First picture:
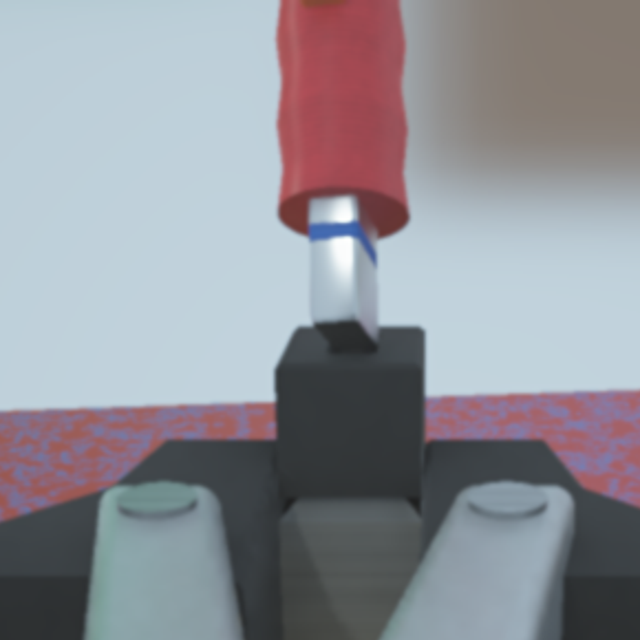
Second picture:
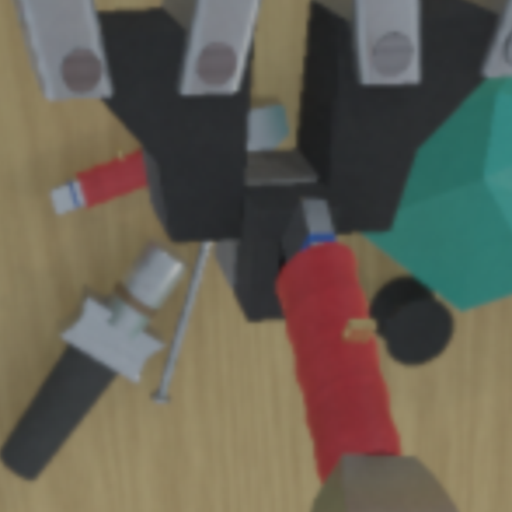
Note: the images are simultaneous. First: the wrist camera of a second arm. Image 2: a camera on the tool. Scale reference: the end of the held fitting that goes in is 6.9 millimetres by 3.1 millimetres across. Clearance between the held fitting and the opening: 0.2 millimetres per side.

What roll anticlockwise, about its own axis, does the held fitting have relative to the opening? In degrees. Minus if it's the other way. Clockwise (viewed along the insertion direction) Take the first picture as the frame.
-8

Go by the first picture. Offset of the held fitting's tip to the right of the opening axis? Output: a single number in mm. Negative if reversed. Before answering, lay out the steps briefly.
Leading end at [345, 335], opening at [353, 343]
Gap along the axis ≈ 1.7 mm
Pushed straight in, it lands at [346, 361]
Its miss has a component of 7.8 px to the left
Scale that way ≈ 15.03 px/mm
Offset = 7.8 / 15.03 = 0.5 mm
So: -0.5

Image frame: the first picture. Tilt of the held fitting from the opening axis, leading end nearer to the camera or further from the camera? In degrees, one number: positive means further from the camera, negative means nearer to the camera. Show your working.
If it were straight, the held fitting would be seen about 79° from end-on
It's seen about 106° from end-on
Its back end leans 106 - 79 = 27° further from the camera, so its leading end points nearer to the camera
So: -27

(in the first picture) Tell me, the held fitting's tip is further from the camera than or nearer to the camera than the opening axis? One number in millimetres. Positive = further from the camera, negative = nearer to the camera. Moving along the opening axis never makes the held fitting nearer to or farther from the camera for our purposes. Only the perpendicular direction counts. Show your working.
The first picture: leading end at [345, 335], opening at [353, 343]
The second picture: leading end at [303, 220], opening at [293, 266]
Let g be the gap along the axis, d the offset away from the first picture's camera, and s the offset to the right in the first picture
s ≈ -0.5 mm
In the first picture it looks 0.5 mm out along the axis: 0.98 g + 0.2 d = 0.5
In the second picture it looks -3.7 mm out along the axis: 0.43 g + 0.78 d - 0.46 s = -3.7
Solving: g = 1.7 mm, d = -6.0 mm
So: -6.0
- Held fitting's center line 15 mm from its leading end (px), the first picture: [342, 115]
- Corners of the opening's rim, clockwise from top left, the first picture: [332, 332], [381, 332], [376, 353], [324, 353]
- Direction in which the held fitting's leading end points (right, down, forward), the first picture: [0.03, 0.99, -0.16]
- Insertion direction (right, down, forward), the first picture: [0.00, 0.95, 0.32]
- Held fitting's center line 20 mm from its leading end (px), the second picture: [336, 362]
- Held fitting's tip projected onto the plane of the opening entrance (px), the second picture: [299, 215]
